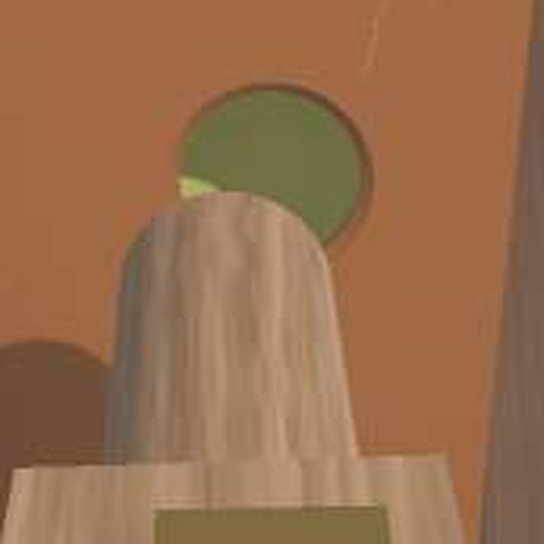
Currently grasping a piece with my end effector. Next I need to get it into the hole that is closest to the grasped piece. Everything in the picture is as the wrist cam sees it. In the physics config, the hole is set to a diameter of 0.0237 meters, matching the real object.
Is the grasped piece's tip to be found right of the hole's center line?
no

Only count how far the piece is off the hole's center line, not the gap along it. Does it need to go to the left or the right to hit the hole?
right

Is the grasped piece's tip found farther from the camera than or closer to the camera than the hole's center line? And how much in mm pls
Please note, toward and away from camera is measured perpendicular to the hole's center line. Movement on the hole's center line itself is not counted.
closer, 2.3 mm

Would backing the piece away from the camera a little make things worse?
No

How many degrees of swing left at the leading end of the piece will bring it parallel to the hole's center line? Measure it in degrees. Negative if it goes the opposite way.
-1

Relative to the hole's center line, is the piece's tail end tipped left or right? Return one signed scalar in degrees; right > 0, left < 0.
1

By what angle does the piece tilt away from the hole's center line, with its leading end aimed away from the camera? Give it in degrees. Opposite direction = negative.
0

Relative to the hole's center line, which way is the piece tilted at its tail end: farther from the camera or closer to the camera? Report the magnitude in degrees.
0°

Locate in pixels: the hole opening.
(270, 184)

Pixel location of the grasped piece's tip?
(225, 292)

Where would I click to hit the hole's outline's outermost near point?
(269, 95)

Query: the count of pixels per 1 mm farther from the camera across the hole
7.4

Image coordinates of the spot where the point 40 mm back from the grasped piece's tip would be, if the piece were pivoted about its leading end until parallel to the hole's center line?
(223, 467)

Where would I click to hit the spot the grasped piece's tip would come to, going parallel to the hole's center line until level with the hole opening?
(227, 168)
